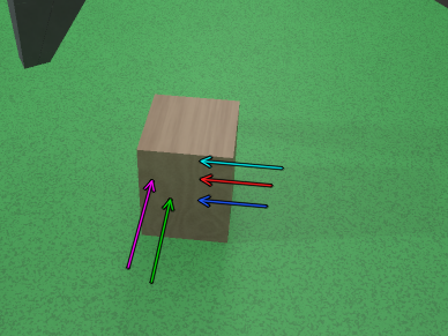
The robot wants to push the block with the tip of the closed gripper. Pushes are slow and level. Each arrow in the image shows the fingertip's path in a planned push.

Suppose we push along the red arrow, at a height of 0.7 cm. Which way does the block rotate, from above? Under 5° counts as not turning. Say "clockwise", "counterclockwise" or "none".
counterclockwise

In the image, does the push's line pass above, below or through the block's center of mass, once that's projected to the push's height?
Above it

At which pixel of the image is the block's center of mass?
(190, 167)

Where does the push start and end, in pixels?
From (271, 185) to (201, 179)
